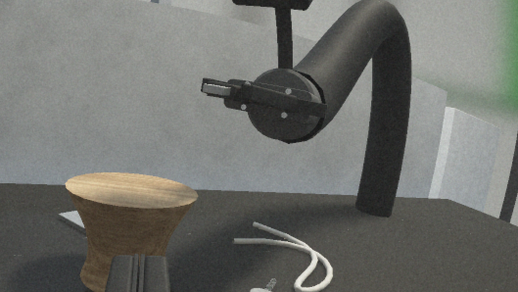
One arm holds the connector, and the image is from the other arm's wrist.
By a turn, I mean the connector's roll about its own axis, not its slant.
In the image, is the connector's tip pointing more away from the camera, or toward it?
toward
